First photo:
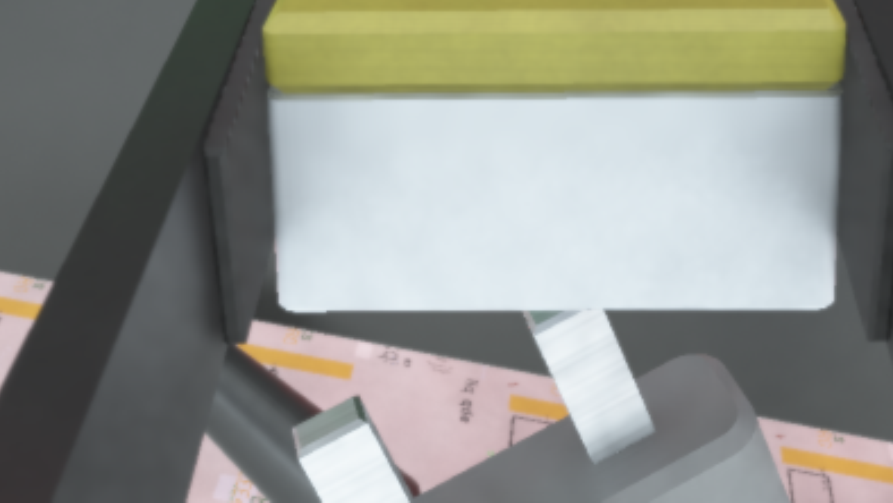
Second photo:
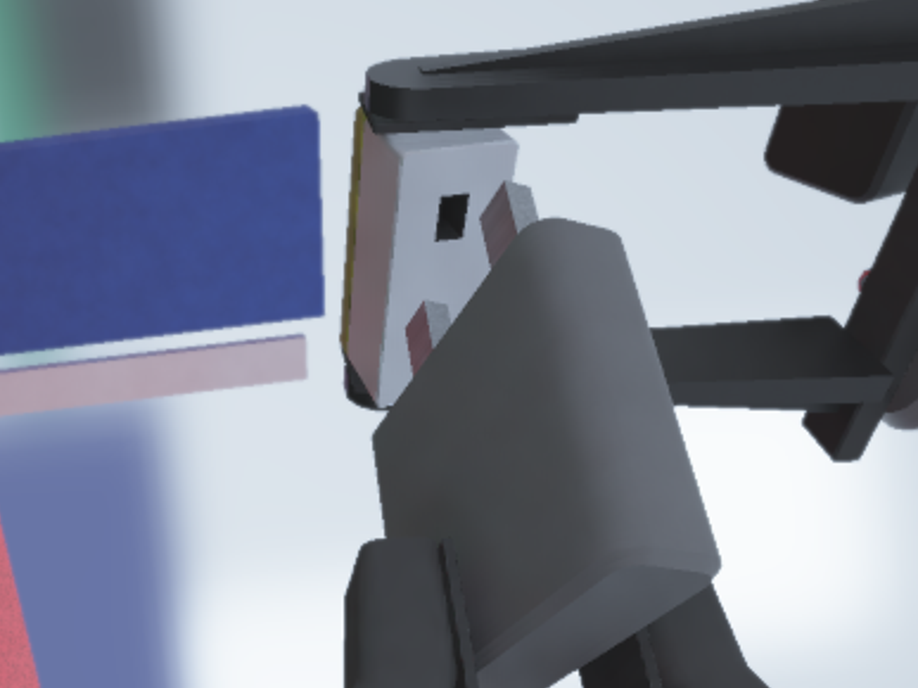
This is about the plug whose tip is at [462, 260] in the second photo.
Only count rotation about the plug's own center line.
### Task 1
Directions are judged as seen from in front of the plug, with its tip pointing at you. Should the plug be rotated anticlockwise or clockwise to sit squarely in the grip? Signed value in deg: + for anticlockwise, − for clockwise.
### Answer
-16
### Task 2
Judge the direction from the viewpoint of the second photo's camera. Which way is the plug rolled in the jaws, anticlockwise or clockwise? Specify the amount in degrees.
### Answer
Clockwise, 16°
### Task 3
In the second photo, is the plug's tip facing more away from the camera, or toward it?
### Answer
Away
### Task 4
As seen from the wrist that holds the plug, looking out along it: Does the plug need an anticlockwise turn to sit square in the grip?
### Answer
Yes
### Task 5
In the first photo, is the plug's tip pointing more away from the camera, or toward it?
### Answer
Toward
